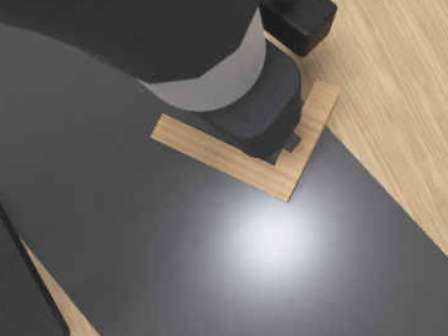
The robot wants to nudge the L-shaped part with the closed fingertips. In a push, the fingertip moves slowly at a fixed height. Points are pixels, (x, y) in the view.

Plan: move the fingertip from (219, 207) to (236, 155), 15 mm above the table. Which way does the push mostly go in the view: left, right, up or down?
up

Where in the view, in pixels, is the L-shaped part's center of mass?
(259, 148)

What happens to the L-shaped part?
It slides, and turns clockwise by about 15° (seen from above).
